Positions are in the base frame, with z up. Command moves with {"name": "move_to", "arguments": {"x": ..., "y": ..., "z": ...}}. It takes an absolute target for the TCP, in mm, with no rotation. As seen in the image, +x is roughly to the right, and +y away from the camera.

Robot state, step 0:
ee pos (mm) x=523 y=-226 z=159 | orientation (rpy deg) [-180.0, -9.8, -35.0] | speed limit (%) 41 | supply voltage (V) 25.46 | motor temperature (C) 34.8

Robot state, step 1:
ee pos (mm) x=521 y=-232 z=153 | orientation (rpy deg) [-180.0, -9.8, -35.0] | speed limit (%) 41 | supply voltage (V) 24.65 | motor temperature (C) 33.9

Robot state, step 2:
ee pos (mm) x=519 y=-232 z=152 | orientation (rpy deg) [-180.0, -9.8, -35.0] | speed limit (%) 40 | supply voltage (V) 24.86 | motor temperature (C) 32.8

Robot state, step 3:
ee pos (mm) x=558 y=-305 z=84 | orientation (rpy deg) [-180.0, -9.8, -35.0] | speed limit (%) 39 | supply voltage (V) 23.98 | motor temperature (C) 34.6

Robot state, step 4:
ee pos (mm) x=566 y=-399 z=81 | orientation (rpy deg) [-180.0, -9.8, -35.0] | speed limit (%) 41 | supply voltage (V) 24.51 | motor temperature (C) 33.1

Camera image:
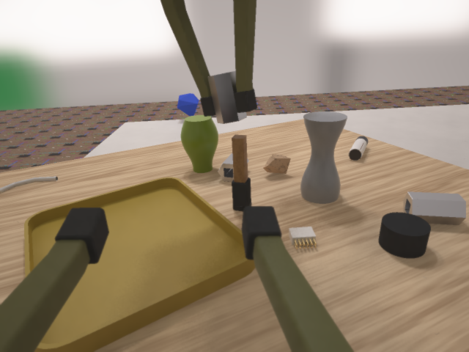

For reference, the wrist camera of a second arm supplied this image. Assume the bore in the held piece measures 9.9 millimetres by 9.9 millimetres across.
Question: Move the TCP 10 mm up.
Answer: {"name": "move_to", "arguments": {"x": 566, "y": -399, "z": 91}}

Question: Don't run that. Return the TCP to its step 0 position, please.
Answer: {"name": "move_to", "arguments": {"x": 523, "y": -226, "z": 159}}

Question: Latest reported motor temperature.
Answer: 33.1 C
